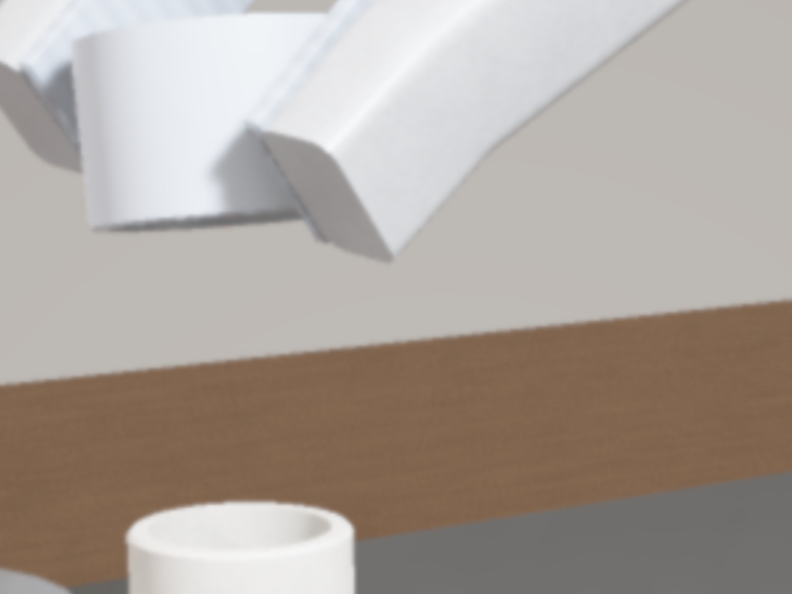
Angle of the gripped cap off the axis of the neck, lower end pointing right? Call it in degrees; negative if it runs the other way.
3

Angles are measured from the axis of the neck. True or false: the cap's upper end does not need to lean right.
false

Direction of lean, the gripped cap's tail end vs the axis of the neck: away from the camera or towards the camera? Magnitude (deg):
8 degrees away

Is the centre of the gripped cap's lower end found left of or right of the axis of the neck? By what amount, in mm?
0.4 mm right
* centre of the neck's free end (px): (240, 527)
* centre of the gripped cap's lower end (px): (234, 220)
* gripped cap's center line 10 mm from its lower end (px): (225, 124)
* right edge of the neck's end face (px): (347, 524)
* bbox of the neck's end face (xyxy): [131, 503, 347, 553]
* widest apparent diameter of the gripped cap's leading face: 288 px
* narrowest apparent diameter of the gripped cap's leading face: 12 px
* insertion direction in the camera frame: [0.00, 0.95, 0.32]
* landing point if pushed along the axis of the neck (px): (244, 528)
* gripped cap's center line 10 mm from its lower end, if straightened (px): (230, 124)
